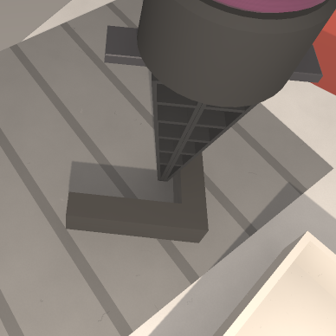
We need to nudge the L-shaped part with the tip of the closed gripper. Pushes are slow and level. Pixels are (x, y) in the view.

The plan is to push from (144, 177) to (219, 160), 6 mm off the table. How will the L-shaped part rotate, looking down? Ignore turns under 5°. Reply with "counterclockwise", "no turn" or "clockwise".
clockwise
